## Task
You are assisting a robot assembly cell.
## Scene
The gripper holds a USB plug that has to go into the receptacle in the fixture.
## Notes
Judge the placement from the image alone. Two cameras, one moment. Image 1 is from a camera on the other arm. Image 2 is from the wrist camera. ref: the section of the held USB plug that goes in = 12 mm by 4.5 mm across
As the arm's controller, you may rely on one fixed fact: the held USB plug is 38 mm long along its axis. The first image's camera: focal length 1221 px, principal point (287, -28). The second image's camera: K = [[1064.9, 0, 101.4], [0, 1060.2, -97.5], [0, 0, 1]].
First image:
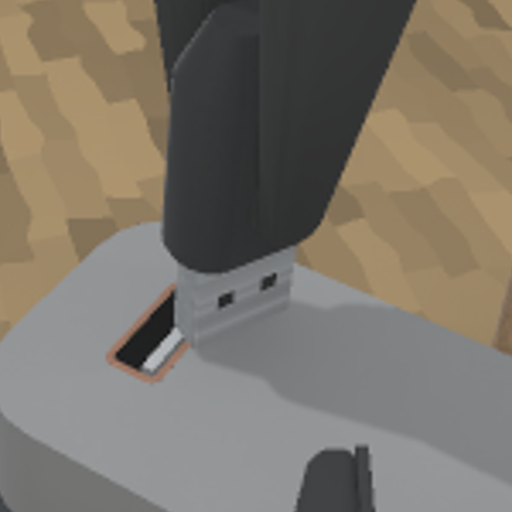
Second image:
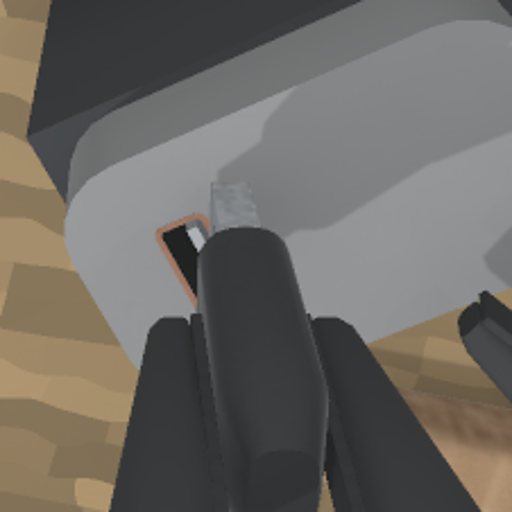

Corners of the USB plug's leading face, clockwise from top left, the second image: (210, 180), (250, 180), (246, 270), (207, 270)
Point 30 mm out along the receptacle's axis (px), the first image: (177, 95)
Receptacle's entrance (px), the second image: (202, 267)
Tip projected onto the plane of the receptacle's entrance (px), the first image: (230, 324)
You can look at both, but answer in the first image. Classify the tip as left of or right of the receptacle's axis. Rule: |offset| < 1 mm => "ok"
Right
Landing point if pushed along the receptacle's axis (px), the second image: (227, 220)
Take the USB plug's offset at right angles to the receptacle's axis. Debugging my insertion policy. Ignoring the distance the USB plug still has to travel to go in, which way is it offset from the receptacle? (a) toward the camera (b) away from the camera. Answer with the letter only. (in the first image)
b
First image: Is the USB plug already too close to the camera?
No
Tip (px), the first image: (231, 316)
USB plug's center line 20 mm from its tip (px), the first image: (247, 169)
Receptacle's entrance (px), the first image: (165, 330)
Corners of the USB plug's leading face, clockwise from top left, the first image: (171, 323), (265, 284), (289, 310), (193, 352)
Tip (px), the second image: (228, 225)
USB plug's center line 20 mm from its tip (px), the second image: (251, 345)
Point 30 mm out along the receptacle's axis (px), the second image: (224, 471)
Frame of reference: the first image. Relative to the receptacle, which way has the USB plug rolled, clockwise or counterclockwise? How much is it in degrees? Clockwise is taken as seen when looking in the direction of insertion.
27 degrees clockwise
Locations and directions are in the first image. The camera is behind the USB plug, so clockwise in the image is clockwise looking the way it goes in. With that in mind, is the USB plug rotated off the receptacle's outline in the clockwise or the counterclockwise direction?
It's rotated off in the clockwise direction.
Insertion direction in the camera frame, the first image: [-0.09, 0.88, 0.47]
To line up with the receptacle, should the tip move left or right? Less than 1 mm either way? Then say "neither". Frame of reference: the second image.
Left
